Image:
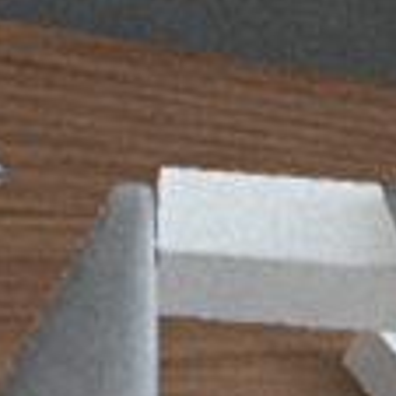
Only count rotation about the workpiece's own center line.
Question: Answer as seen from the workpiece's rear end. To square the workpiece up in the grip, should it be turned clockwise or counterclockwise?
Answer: counterclockwise
